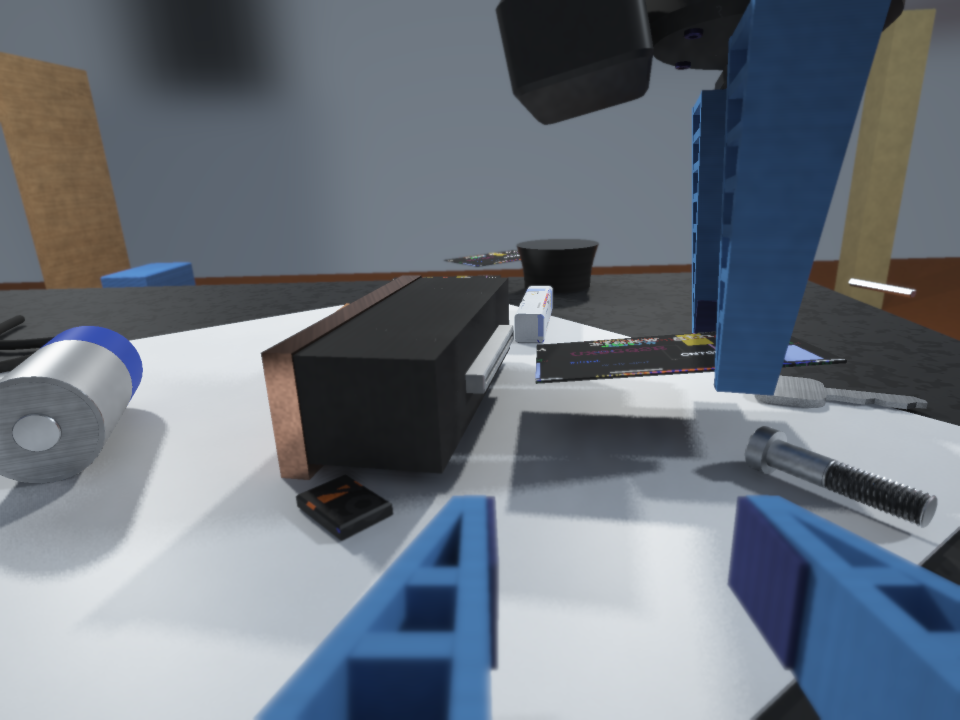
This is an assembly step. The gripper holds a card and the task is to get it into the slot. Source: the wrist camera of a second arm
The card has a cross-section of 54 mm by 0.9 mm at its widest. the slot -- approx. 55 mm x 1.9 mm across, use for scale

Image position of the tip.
(536, 361)
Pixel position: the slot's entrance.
(501, 355)
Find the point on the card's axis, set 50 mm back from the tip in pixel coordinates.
(688, 350)
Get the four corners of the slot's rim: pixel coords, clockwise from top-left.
(512, 332), (512, 336), (486, 384), (485, 378)
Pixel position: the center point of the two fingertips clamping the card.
(725, 364)
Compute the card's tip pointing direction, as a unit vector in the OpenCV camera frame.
[-0.99, 0.07, 0.12]
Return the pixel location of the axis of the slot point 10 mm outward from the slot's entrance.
(529, 355)
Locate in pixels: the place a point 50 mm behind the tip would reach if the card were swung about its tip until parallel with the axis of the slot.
(691, 366)
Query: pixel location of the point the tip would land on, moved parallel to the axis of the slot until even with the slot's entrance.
(497, 360)
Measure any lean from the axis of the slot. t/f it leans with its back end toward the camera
false
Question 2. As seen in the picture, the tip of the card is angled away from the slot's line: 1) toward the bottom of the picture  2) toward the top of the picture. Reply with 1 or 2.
1
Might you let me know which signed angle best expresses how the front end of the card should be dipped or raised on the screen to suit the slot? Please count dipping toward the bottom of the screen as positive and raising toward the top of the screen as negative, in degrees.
-6°
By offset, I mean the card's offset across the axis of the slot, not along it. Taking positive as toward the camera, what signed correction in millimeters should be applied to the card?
-7.7 mm
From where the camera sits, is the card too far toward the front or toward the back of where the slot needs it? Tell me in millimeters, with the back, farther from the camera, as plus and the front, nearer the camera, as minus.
-7.7 mm
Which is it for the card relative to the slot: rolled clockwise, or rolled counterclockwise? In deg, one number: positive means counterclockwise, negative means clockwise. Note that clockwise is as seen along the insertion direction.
-5
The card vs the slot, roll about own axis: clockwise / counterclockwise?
Clockwise
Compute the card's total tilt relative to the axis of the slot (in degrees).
8°
